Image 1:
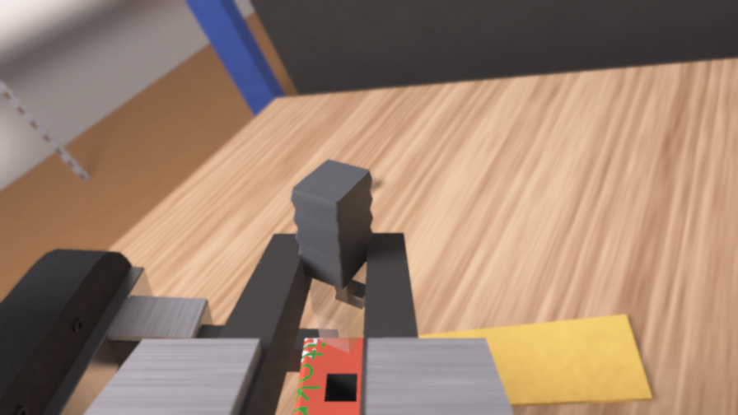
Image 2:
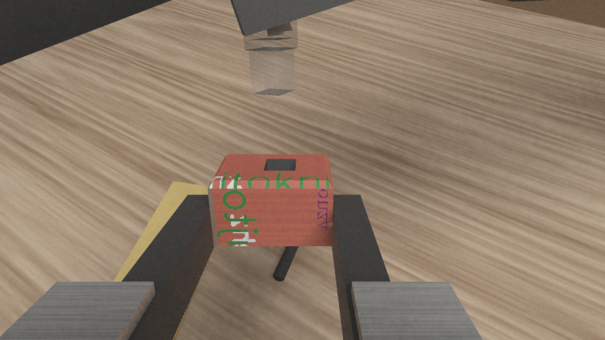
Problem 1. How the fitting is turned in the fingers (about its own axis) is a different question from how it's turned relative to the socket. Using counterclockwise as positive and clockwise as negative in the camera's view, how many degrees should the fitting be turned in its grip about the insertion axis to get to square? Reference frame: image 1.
+27°
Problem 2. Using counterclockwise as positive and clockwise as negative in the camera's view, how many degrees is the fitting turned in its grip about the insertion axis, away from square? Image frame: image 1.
-27°
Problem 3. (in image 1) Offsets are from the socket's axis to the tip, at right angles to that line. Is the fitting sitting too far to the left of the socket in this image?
No
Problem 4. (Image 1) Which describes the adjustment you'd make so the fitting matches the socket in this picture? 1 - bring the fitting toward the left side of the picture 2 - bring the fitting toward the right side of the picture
1
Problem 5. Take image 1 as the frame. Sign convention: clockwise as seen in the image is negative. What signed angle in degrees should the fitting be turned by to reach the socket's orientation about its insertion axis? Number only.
27
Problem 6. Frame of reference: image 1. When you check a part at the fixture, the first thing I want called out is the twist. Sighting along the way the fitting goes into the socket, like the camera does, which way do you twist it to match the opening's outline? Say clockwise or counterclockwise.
counterclockwise
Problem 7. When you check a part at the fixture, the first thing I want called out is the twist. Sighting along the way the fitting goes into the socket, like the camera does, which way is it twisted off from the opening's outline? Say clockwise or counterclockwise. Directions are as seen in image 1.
clockwise
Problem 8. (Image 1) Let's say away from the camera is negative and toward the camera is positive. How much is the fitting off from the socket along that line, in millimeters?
-1.2 mm
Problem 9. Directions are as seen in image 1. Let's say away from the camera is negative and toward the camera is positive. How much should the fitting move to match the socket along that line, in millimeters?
+1.2 mm
